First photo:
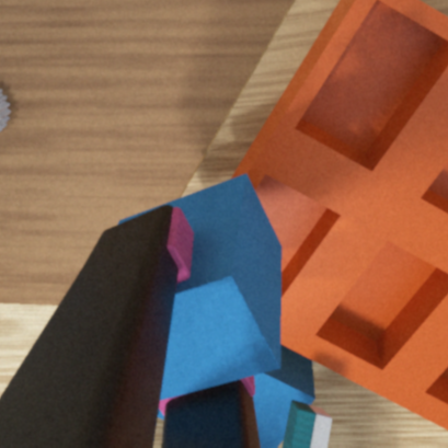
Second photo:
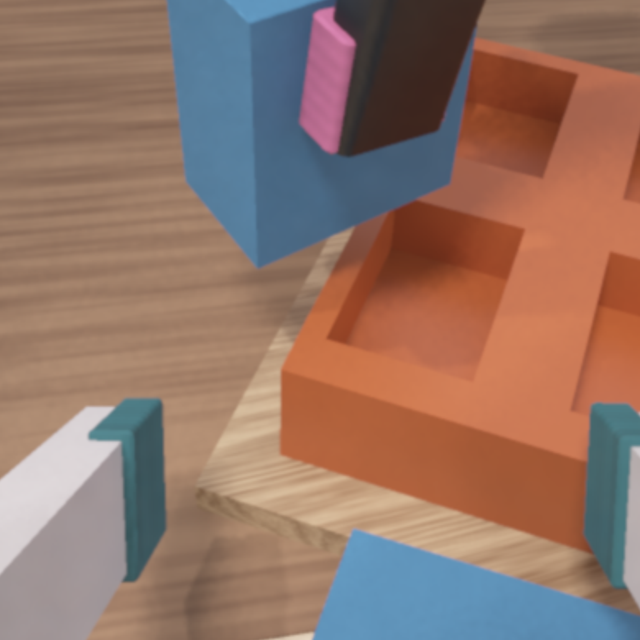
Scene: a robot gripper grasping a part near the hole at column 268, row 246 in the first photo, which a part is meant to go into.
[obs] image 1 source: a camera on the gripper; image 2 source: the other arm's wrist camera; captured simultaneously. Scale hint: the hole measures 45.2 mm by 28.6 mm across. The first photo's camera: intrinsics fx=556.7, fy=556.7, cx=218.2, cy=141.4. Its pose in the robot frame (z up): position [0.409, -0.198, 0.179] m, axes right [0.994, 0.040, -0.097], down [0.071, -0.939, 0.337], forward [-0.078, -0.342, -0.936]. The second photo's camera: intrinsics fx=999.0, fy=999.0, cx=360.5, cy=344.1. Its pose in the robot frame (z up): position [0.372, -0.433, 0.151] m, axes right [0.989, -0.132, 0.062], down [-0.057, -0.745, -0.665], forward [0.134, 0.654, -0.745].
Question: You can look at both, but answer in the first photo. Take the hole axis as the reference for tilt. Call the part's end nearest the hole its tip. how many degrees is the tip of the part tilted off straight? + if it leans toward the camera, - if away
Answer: +3°

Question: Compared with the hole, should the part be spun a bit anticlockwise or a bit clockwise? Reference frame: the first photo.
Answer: anticlockwise

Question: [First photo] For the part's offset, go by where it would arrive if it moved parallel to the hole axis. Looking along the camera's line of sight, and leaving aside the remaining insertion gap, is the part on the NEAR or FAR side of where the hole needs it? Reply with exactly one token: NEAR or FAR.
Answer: NEAR

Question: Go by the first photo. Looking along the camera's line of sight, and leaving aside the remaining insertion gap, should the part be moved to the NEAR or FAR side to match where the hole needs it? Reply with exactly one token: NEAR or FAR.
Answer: FAR

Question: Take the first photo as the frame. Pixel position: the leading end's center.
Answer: (200, 232)

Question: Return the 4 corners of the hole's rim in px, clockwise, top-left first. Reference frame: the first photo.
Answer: (265, 173), (341, 215), (271, 312), (201, 275)

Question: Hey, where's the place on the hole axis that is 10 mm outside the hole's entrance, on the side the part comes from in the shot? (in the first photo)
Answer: (268, 262)

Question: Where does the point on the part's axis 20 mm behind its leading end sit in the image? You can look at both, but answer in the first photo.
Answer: (190, 271)

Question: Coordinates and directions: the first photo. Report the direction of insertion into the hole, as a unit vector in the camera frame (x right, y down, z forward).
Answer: [0.10, -0.34, 0.94]

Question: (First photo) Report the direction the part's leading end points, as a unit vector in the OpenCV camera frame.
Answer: [0.11, -0.38, 0.92]

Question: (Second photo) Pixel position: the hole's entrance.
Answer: (431, 280)

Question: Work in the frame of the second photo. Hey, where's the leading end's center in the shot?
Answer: (319, 183)

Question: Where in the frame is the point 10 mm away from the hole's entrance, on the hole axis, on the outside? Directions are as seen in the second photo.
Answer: (437, 243)

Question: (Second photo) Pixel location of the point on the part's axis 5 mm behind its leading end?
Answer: (319, 163)

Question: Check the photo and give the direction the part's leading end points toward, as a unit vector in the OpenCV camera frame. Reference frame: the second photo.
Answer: [-0.06, 0.63, 0.78]

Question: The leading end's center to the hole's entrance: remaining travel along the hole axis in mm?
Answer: 16 mm

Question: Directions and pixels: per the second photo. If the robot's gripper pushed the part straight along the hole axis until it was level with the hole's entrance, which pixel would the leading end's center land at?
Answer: (316, 244)

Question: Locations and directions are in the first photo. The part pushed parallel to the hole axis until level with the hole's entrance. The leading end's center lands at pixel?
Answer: (206, 209)
